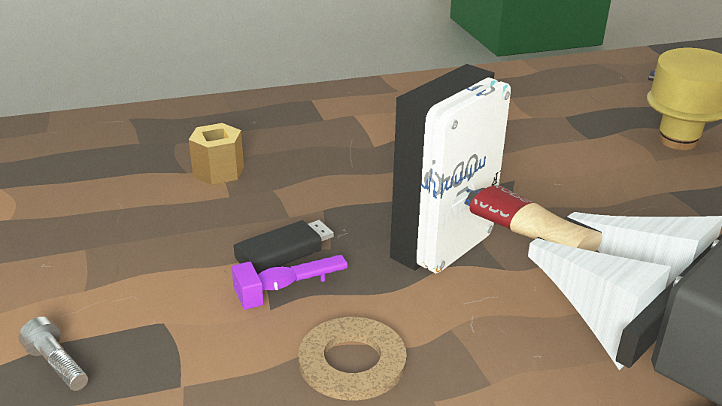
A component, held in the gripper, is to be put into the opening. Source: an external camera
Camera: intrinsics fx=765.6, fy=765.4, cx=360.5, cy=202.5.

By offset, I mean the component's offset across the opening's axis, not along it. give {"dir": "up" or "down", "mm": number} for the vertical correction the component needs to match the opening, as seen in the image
{"dir": "down", "mm": 1.8}
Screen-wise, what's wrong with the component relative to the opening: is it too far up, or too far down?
It's too far up on the screen.
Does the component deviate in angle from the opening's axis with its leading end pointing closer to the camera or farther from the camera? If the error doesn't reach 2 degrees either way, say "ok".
Farther
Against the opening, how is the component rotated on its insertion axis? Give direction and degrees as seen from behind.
Clockwise 10°
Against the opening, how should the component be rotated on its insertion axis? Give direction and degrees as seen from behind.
Anticlockwise 10°
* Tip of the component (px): x=475, y=194
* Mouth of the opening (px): x=464, y=193
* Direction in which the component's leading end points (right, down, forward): [-0.69, -0.38, 0.62]
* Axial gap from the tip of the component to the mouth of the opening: 5.6 mm
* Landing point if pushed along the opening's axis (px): x=466, y=190
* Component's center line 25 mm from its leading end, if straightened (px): x=521, y=214
